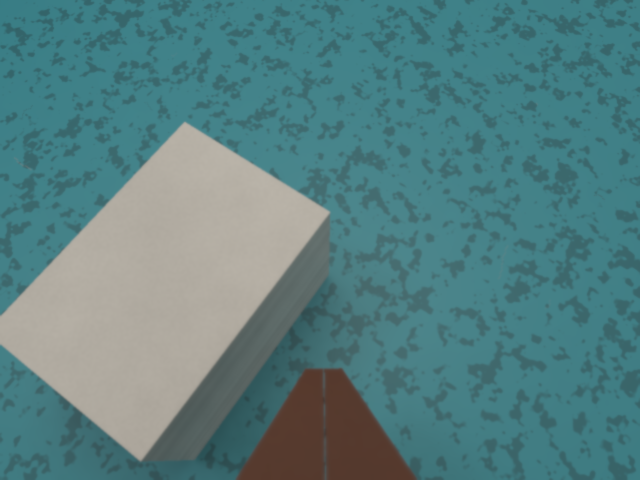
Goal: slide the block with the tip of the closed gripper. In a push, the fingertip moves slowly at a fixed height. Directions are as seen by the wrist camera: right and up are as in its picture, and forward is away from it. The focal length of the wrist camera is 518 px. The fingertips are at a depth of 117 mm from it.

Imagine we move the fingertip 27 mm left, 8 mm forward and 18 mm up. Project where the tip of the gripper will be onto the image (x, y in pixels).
[212, 305]

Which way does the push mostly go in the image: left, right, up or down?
left

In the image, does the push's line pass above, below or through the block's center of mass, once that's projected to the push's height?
Through it

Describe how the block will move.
It slides along with almost no turn.

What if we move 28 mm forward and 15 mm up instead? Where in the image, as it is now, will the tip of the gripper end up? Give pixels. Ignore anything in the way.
[322, 310]
